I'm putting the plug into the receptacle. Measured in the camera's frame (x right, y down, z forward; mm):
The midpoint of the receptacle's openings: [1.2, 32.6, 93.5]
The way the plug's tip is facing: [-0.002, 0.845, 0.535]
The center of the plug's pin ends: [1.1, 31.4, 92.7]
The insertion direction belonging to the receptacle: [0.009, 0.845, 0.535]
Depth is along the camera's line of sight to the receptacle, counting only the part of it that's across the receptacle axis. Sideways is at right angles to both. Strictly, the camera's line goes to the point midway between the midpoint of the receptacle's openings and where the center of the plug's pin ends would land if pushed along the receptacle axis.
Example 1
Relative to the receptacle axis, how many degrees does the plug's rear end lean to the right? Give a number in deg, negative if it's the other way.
1
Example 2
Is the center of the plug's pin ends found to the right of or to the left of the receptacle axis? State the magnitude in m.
0.000 m
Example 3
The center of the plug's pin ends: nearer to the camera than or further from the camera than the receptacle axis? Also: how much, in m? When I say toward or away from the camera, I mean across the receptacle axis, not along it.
0.000 m
